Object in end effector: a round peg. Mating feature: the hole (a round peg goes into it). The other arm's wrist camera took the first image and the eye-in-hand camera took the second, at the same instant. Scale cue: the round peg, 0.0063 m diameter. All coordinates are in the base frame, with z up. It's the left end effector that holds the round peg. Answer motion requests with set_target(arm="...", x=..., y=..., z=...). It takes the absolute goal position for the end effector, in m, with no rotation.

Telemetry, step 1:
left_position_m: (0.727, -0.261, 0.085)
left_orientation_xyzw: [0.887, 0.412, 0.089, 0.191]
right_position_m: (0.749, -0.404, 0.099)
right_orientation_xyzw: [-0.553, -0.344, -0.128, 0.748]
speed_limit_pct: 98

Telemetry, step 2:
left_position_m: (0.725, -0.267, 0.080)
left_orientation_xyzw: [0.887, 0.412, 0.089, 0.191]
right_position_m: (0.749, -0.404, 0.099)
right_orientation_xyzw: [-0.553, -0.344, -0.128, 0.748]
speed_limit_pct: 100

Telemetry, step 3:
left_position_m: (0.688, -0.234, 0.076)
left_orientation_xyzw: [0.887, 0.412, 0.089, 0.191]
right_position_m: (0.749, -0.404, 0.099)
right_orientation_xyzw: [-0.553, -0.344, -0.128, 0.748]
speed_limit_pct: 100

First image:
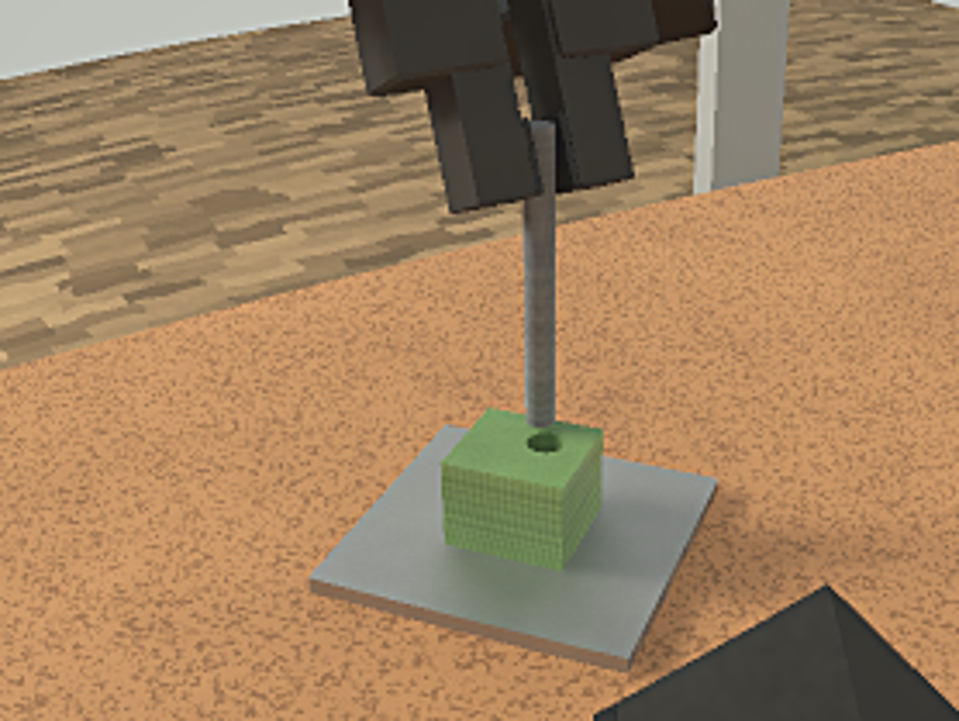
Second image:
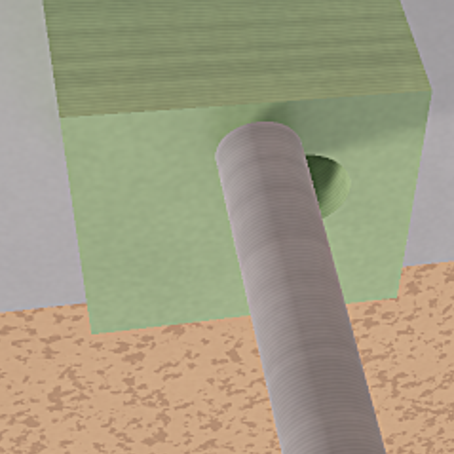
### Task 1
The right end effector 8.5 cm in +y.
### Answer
set_target(arm="right", x=0.749, y=-0.319, z=0.099)
